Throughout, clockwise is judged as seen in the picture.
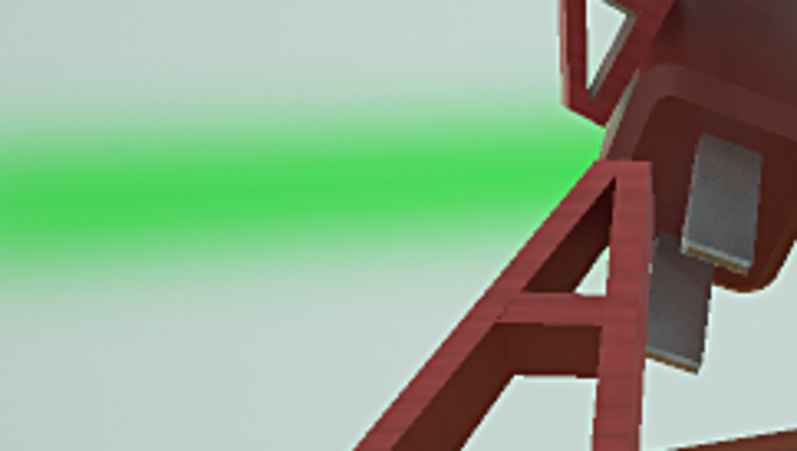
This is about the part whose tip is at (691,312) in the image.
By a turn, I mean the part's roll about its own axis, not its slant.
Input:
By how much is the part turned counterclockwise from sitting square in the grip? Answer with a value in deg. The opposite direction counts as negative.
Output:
+9
